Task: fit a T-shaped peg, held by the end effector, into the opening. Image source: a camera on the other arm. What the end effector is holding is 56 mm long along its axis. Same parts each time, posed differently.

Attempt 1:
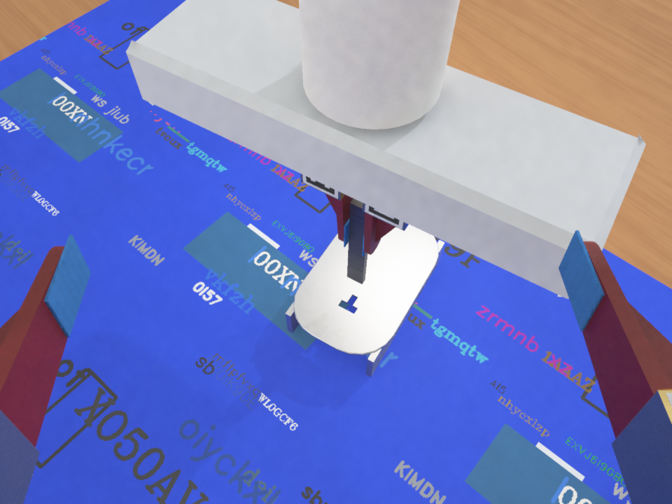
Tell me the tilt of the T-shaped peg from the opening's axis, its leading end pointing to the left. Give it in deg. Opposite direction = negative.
0
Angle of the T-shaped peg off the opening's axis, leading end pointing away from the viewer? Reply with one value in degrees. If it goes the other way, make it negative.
0
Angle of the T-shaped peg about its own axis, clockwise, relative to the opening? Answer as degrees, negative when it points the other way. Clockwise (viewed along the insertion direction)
0
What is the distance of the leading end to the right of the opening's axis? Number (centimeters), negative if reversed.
0.29

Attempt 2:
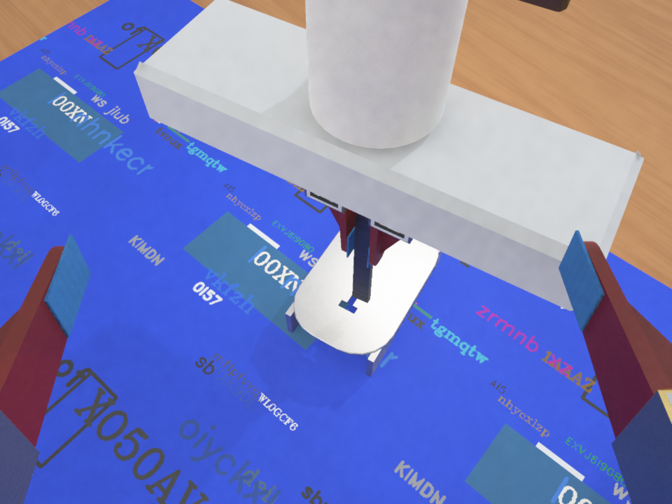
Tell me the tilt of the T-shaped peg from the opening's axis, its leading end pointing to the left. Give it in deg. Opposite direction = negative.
-1
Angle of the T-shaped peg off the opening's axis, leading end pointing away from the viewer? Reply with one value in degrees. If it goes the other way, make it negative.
-11
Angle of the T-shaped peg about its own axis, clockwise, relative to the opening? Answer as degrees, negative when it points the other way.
-1
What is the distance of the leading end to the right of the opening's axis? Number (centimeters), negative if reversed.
0.59

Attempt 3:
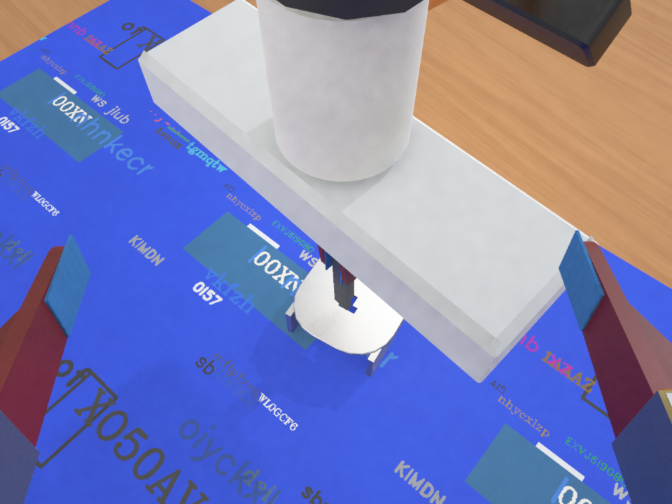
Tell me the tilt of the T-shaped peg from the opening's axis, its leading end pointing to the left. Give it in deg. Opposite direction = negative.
-2
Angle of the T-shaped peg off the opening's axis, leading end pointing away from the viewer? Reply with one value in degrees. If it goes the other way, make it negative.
-1
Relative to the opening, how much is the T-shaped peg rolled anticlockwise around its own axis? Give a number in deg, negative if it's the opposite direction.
-17
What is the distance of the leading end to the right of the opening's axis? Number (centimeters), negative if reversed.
-0.20

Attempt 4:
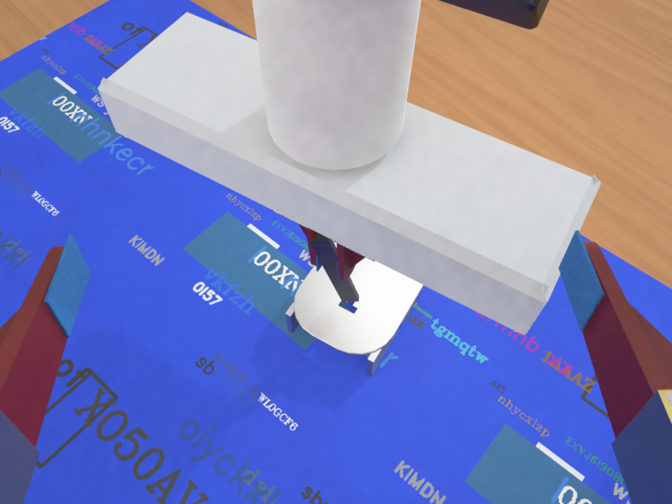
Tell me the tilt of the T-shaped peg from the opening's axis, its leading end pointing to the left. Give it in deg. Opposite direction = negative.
-14
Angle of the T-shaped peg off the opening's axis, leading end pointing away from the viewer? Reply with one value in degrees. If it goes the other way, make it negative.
3
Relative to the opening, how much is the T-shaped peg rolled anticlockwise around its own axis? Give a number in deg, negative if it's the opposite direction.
24
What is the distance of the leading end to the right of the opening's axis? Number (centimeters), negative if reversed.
0.00

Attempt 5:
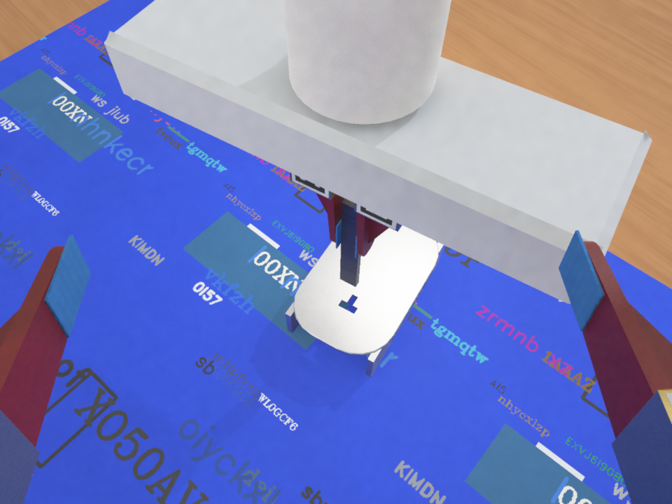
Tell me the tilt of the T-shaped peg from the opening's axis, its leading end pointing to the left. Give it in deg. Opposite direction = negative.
0
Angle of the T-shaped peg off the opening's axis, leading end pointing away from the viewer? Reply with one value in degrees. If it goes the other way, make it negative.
0
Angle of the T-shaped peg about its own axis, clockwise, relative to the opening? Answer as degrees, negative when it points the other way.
0
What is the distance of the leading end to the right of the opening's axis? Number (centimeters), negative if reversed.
0.00

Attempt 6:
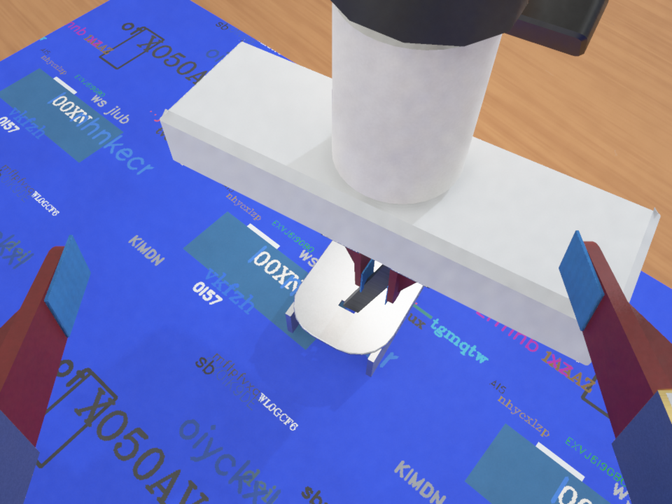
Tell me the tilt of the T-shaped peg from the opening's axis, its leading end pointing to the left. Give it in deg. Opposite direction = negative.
17
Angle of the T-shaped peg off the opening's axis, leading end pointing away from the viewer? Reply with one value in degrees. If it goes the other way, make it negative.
9
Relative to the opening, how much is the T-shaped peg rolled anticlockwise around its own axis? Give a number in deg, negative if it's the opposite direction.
11
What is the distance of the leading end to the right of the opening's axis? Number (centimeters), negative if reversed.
0.12
